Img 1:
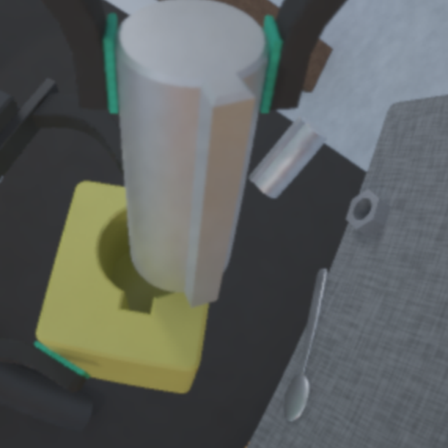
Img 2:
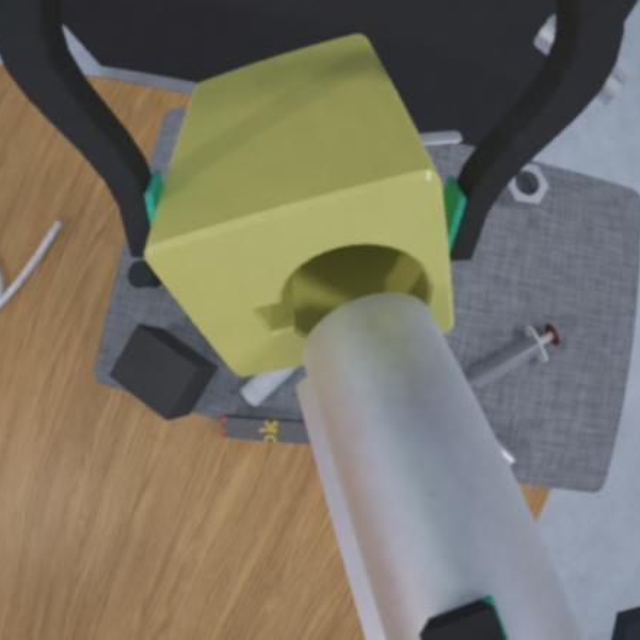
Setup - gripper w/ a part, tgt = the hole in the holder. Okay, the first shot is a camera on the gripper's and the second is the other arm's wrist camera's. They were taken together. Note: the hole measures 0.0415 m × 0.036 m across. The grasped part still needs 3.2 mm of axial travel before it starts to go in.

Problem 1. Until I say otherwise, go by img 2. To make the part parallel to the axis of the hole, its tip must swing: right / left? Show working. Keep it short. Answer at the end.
Tip at (367, 338)
50 mm back along its center line: (440, 522)
If it were straight, that would be at (395, 535)
The difference has a component of 45.8 px right
At about 4.93 px/mm, that's 45.8 / 4.93 = 9.3 mm
Its rear end leans asin(9.3 / 50) = 11° that way, so its tip points left
Answer: Right

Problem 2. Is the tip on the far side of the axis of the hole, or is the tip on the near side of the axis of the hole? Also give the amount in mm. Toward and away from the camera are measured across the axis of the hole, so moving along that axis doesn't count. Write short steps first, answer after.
Img 2: tip at (367, 338), hole at (356, 301)
Img 1: tip at (180, 250), hole at (148, 248)
Let g be the gap along the axis, d the offset away from img 2's camera, and s the offset to the right in img 2
s ≈ 1.2 mm
In img 2 it looks 9.7 mm out along the axis: 0.77 g + 0.63 d = 9.7
In img 1 it looks 11.1 mm across the axis (right is positive): 0.93 d + 0.37 s = 11.1
Solving: g = 3.2 mm, d = 11.5 mm
Answer: Far side, 11.5 mm

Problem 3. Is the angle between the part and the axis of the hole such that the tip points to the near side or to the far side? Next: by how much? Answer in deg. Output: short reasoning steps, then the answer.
If it were straight, the part would be seen about 55° from end-on
It's seen about 54° from end-on
Its rear end leans 55 - 54 = 1° to the near side, so its tip points to the far side
Answer: Far side, 1°

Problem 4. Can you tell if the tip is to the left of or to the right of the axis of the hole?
Right

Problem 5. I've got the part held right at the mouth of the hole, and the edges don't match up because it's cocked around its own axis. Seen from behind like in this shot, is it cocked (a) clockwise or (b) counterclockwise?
b

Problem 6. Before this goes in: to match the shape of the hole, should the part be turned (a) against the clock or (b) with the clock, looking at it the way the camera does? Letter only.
b
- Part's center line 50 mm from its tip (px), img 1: (186, 152)
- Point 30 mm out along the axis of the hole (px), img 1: (144, 212)
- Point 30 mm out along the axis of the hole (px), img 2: (373, 414)
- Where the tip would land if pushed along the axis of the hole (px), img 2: (365, 328)
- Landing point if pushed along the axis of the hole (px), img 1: (180, 253)
